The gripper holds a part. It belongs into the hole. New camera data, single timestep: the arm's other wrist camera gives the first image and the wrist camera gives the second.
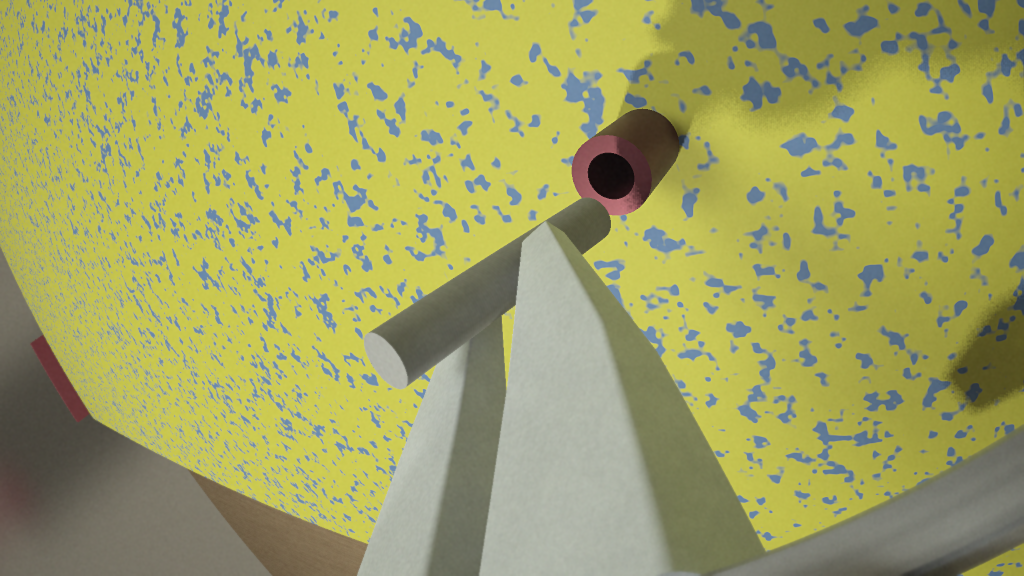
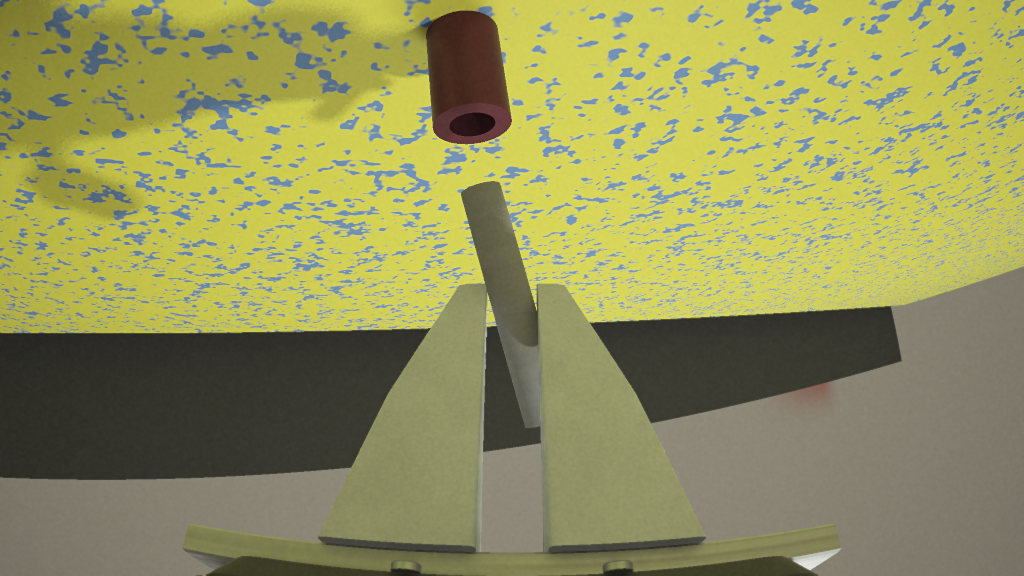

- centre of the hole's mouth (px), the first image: (610,176)
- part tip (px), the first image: (591,219)
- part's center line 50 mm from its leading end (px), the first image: (434,327)
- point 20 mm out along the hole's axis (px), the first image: (583,203)
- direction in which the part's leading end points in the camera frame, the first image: [0.63, -0.45, 0.64]
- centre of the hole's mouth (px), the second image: (472,124)
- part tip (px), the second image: (480,189)
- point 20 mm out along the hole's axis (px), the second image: (479,188)
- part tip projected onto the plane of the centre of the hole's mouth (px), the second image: (472,117)
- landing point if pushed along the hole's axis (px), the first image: (620,187)
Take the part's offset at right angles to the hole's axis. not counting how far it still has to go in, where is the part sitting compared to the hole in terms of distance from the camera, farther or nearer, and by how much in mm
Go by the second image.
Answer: nearer, 3.9 mm
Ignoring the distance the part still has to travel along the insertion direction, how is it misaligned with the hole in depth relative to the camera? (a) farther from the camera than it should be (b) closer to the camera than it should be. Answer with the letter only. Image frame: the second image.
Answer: b
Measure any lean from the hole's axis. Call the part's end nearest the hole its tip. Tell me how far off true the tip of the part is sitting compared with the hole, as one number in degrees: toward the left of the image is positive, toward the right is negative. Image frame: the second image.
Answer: 8°
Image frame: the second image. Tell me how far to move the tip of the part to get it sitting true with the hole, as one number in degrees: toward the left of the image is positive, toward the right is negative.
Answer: -8°
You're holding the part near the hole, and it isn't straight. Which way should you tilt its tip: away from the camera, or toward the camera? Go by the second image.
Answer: away
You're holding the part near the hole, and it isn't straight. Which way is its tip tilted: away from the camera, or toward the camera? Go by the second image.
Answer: toward
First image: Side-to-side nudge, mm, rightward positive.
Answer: -2.9 mm
